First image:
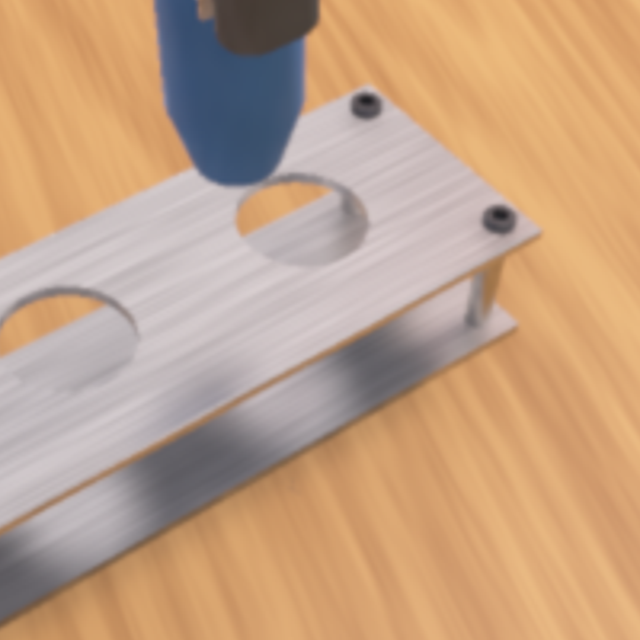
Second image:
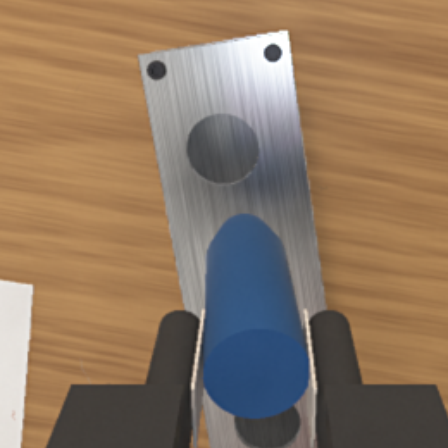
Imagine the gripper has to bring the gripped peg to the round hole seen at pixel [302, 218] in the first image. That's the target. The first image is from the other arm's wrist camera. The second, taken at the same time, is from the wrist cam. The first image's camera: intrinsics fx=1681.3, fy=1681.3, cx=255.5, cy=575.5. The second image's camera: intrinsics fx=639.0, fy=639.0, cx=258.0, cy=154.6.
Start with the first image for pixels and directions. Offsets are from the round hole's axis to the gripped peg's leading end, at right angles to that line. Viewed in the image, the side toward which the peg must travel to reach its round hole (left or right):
Right
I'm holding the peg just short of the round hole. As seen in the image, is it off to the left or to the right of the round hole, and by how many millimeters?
To the left, 11 mm
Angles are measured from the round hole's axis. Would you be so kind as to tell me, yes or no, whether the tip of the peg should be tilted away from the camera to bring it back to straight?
No
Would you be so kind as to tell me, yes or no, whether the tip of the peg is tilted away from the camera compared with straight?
Yes
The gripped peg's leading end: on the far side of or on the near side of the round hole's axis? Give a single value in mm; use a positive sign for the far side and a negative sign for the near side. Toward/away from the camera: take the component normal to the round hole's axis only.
-17
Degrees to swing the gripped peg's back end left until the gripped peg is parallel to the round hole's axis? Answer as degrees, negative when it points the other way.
-4
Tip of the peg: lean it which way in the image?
Left
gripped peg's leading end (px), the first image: (236, 150)
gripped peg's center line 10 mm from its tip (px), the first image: (234, 104)
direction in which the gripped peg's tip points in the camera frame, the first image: [0.02, 0.44, 0.90]
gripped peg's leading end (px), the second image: (244, 237)
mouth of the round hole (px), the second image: (222, 149)
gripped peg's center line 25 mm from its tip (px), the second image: (248, 284)
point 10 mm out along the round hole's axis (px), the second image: (219, 156)
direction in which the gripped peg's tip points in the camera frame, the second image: [-0.07, -0.34, 0.94]
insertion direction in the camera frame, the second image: [0.04, -0.20, 0.98]
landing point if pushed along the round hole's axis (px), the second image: (249, 207)
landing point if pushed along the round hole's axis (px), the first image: (229, 285)
